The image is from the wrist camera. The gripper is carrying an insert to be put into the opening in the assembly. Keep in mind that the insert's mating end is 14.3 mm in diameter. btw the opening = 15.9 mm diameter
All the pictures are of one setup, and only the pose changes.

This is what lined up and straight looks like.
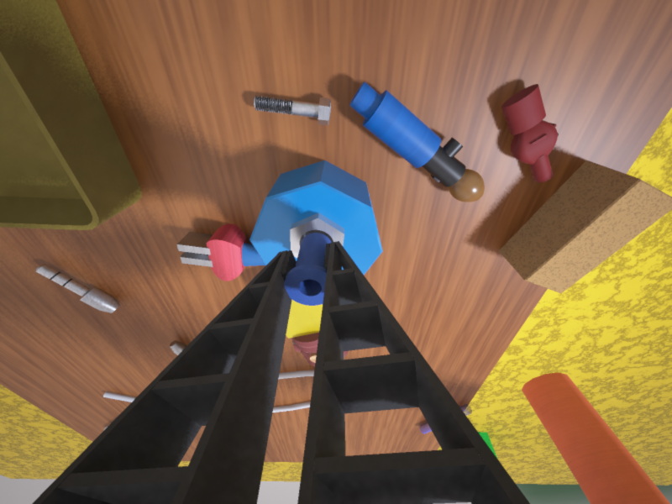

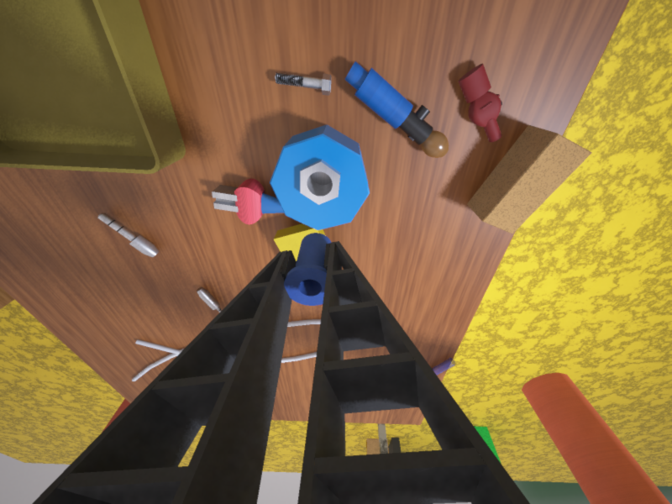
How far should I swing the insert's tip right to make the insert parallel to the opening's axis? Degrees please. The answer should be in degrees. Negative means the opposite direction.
+1.0
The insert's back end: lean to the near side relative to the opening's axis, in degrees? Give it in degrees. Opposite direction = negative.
+0.6
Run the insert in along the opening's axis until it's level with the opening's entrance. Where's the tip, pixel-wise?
[325, 196]

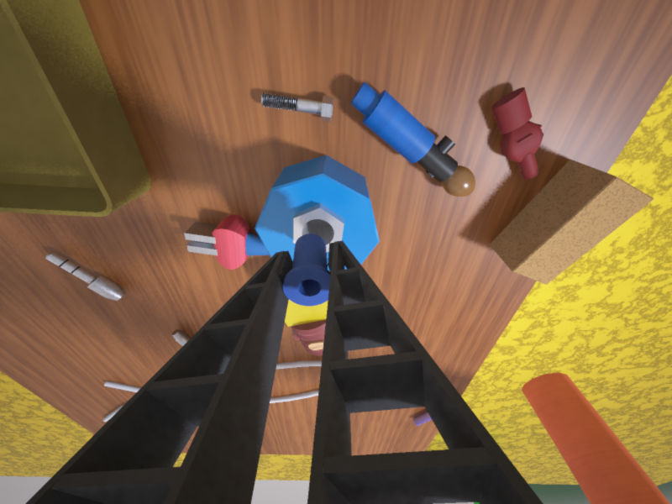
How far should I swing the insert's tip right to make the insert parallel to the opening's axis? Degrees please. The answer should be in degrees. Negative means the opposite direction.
+5.1
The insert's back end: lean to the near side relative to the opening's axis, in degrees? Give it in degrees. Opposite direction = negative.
+1.9
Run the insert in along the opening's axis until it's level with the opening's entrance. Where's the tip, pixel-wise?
[312, 234]

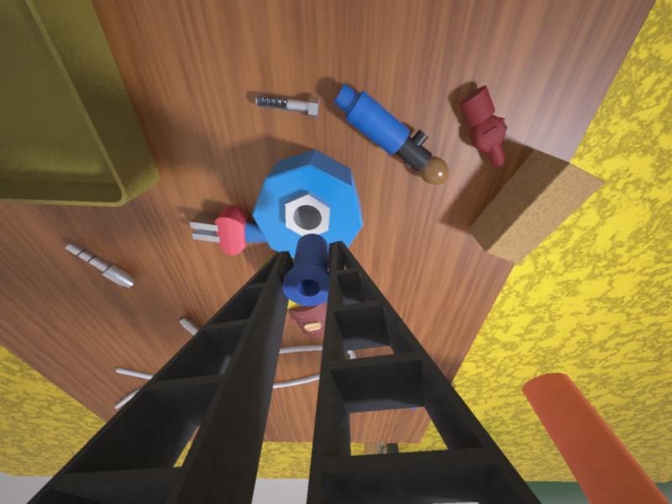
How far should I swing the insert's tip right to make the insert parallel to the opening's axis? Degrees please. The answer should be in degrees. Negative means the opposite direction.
+2.8
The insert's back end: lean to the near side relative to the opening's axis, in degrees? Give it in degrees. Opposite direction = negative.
+1.3
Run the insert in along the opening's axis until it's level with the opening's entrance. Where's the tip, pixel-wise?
[317, 216]

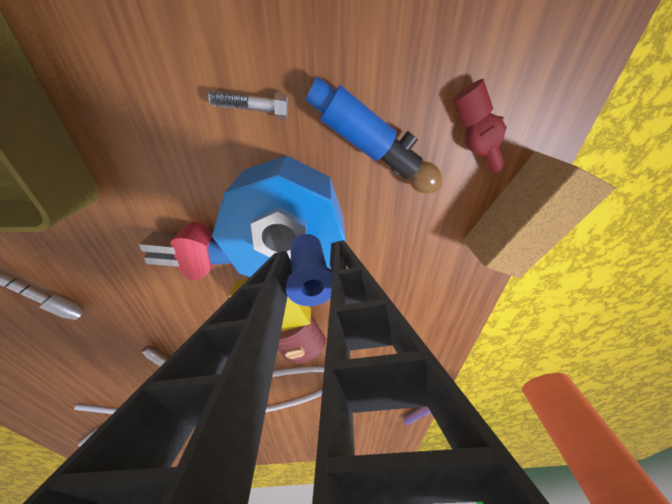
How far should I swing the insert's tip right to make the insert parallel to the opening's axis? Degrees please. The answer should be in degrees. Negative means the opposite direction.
+8.4
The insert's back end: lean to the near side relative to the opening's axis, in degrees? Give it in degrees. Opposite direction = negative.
+2.3
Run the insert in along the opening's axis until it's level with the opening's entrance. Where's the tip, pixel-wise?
[306, 241]

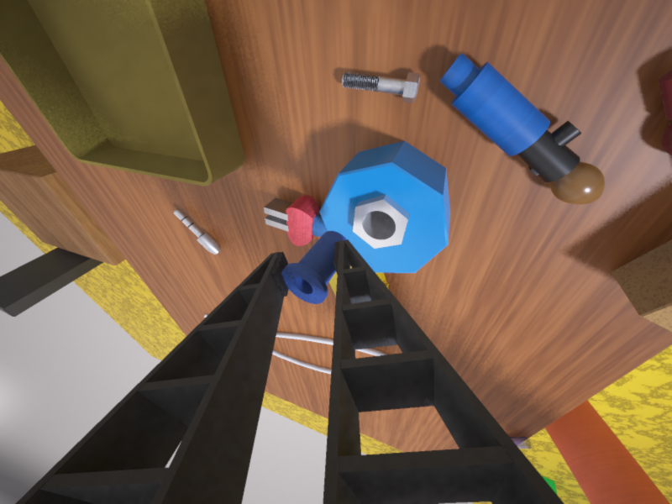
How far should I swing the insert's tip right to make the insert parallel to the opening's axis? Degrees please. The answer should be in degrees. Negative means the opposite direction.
-4.7
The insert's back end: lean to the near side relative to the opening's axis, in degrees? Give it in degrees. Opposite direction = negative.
-3.1
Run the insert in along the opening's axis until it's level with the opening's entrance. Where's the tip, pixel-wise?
[346, 226]
